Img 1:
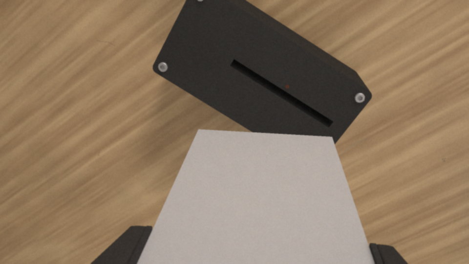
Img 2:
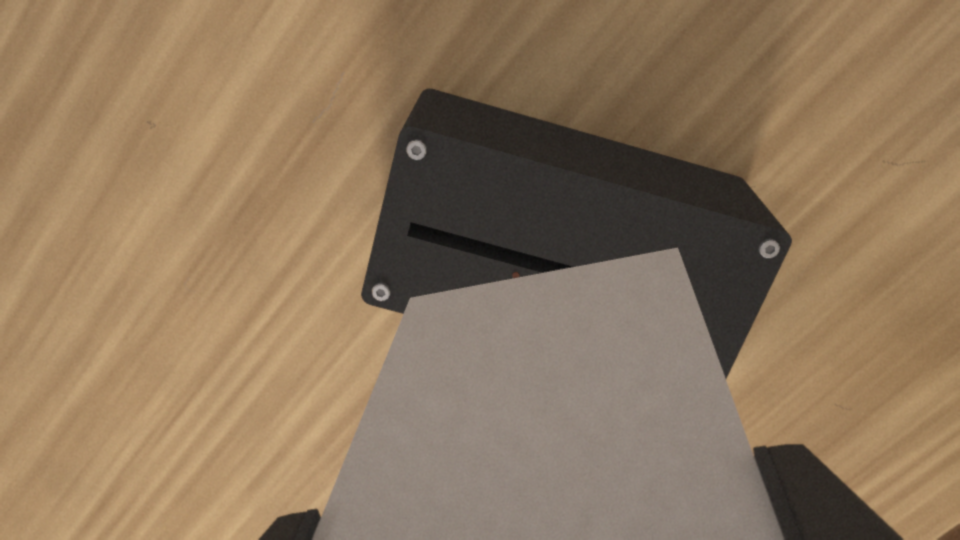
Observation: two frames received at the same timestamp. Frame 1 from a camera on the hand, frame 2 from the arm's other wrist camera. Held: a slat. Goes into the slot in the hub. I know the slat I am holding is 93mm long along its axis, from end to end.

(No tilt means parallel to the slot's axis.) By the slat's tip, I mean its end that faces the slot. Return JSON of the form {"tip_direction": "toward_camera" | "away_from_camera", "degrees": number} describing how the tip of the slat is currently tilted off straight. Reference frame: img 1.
{"tip_direction": "toward_camera", "degrees": 2}

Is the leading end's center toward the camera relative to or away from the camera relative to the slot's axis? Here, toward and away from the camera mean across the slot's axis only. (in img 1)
Away

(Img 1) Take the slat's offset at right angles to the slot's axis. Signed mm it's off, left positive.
6.4 mm

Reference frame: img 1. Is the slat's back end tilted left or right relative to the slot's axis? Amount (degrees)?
2° right

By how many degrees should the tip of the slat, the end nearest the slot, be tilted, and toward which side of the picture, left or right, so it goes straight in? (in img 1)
2° to the right

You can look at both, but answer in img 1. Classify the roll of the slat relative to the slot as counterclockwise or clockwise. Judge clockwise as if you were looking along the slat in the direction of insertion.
Counterclockwise

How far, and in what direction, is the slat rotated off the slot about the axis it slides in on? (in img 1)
29 degrees counterclockwise
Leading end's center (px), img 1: (264, 135)
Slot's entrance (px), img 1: (282, 93)
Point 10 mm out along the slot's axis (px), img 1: (281, 99)
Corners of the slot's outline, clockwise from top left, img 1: (233, 58), (333, 121), (328, 127), (229, 65)
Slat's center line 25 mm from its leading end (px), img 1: (262, 159)
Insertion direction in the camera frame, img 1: [0.13, -0.37, 0.92]
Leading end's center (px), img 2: (540, 277)
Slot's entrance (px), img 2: (520, 259)
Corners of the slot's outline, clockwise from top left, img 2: (410, 221), (633, 282), (628, 296), (406, 236)
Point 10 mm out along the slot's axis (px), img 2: (520, 274)
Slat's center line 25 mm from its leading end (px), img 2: (538, 328)
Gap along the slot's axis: 36.5 mm
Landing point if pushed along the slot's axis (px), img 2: (537, 221)
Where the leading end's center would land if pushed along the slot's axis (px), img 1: (268, 110)

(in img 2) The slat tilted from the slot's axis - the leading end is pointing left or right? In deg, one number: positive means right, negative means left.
3

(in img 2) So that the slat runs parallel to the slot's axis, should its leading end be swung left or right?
Left

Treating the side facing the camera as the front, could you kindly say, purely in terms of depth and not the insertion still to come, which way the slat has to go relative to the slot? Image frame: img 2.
Toward the back

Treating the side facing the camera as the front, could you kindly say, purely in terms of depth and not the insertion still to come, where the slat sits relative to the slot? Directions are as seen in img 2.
In front of it
